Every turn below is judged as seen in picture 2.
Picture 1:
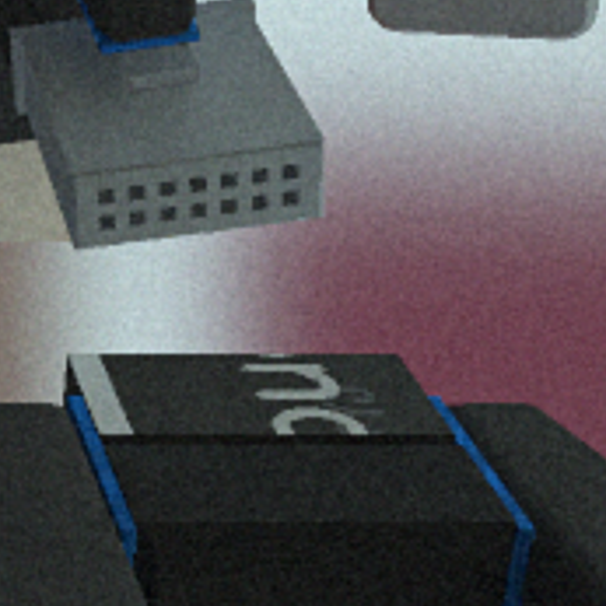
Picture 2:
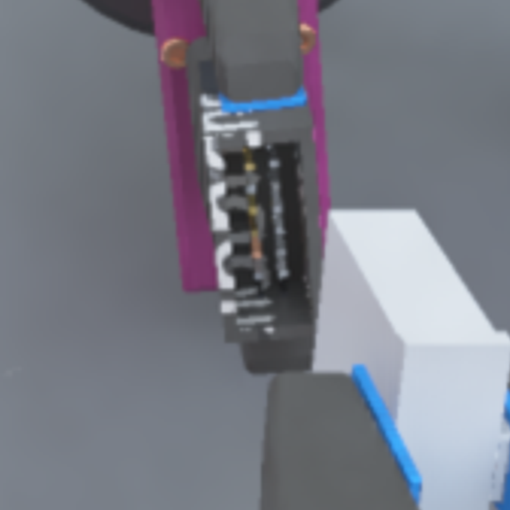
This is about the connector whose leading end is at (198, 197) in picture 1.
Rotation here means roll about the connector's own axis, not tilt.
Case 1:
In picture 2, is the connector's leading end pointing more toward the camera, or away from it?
Away
